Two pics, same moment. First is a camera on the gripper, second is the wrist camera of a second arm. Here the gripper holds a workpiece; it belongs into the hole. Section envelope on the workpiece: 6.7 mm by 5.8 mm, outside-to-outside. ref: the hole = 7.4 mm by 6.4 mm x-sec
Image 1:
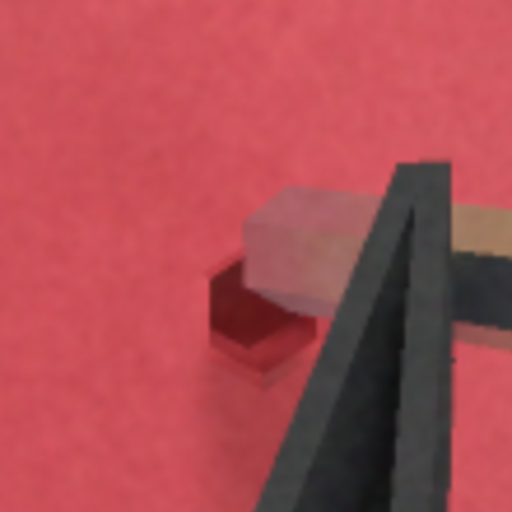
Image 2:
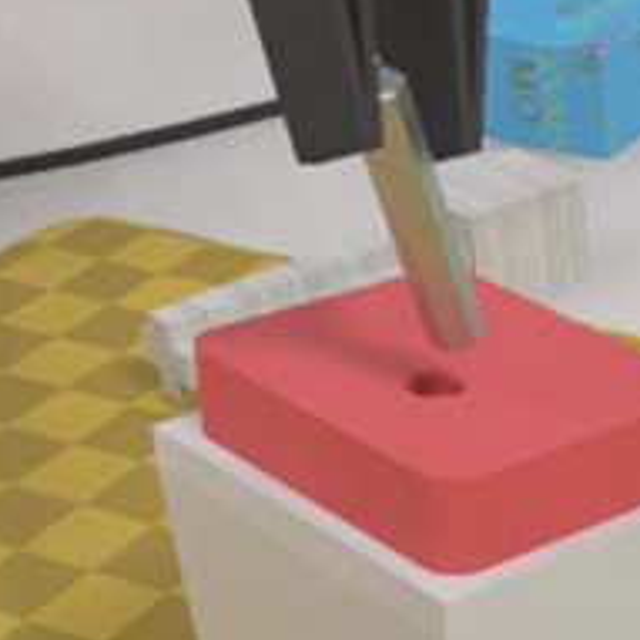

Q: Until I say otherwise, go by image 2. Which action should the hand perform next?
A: Tilt the workpiece's back end 14 deg to the right and 17 deg away from the viewer, pivoting on its tip. Move the workpiece 2.7 mm to the left and 3.9 mm away from the viewer. Then slide it straight in.
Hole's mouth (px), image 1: (264, 311)
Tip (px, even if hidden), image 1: (285, 247)
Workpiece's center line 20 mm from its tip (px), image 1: (473, 274)
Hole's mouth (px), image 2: (435, 383)
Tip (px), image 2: (458, 336)
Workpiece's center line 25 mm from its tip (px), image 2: (396, 153)
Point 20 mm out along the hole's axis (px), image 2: (430, 216)
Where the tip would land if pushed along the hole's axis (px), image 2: (459, 397)
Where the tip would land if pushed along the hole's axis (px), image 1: (269, 225)
